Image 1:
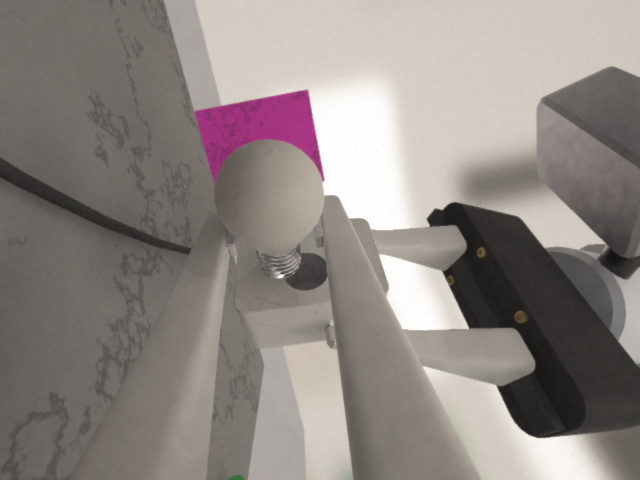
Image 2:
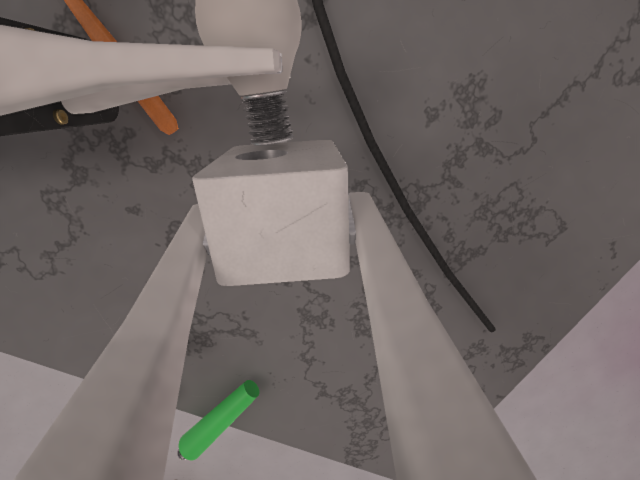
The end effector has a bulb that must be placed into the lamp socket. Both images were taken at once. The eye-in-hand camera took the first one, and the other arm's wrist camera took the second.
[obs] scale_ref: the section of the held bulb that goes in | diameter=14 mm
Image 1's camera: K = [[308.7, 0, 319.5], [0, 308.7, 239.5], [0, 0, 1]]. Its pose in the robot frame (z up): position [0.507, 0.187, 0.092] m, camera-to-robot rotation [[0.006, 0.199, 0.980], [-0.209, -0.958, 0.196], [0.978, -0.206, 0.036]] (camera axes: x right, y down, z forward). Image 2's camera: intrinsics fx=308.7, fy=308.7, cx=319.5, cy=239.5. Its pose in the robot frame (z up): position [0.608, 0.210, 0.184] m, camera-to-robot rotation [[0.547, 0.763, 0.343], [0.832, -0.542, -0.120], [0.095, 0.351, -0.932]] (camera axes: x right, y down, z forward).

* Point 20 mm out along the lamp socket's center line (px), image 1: x=301, y=230
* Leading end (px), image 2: x=272, y=140
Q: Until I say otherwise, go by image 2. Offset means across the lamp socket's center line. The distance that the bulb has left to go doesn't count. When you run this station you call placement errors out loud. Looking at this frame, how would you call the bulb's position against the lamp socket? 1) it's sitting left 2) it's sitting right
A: 2
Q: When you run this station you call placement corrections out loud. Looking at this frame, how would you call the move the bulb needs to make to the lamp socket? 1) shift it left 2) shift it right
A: 1
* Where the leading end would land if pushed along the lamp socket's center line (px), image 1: x=281, y=266
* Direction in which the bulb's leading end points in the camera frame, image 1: [-0.02, 0.61, 0.79]
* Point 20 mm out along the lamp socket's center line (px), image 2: x=251, y=78
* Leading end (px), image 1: x=280, y=262
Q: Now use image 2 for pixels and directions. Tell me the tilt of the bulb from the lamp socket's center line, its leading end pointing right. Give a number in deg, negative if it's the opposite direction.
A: 4
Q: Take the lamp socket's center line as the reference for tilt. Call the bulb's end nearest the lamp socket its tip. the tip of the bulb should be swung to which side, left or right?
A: left
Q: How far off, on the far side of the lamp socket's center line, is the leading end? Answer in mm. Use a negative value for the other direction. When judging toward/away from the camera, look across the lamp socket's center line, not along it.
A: 7.7
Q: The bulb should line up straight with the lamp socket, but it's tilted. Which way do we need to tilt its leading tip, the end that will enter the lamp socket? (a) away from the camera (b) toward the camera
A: b
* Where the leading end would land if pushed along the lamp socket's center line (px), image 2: x=273, y=149
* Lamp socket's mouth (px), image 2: x=261, y=154
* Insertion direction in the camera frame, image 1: [0.03, 0.66, 0.75]
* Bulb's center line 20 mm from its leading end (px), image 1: x=274, y=223
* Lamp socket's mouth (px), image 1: x=305, y=270
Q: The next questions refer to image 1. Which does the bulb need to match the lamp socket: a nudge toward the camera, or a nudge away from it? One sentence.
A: It needs a nudge toward the camera.
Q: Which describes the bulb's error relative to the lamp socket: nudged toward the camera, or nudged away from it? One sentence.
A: It's nudged away from the camera.
